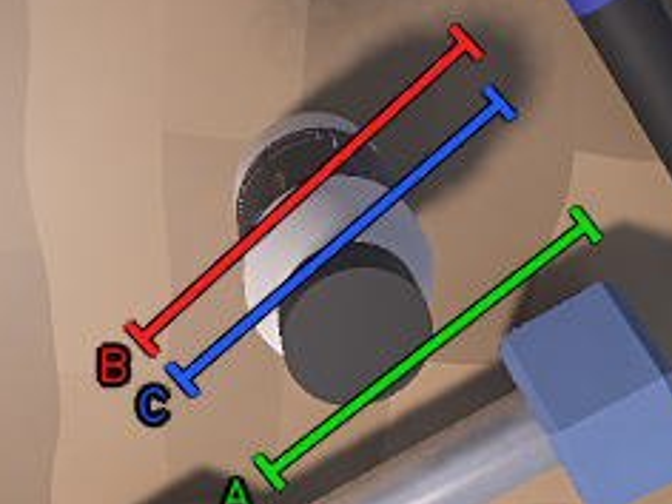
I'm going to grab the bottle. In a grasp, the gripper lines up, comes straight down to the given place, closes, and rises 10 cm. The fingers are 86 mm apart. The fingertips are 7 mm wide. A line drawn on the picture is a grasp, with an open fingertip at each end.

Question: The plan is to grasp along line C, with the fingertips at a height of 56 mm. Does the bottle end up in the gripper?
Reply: Yes.
